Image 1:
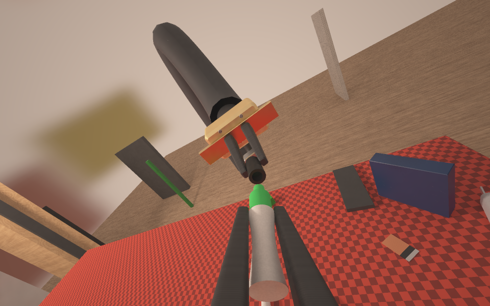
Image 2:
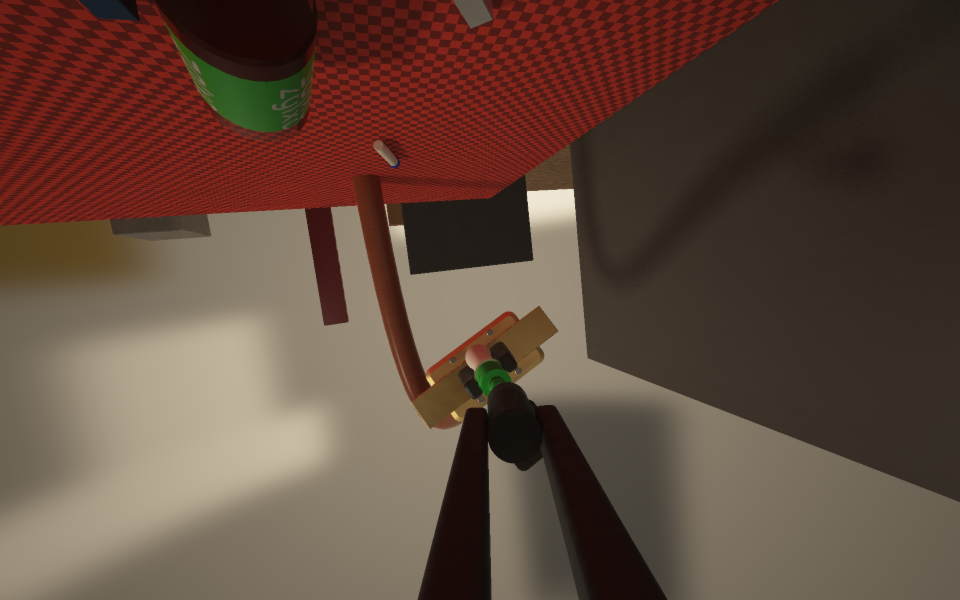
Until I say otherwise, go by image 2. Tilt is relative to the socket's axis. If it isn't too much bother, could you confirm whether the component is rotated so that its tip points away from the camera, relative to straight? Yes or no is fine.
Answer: Yes
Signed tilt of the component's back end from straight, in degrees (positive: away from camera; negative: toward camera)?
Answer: -6.0°
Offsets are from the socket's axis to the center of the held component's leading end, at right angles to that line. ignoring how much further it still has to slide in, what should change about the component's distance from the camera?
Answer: make it closer
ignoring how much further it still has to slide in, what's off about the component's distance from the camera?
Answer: it's too far
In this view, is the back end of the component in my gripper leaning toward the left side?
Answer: Yes
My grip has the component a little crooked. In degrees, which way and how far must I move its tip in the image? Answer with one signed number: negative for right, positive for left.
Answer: 8.9°
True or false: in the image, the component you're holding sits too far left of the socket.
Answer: True
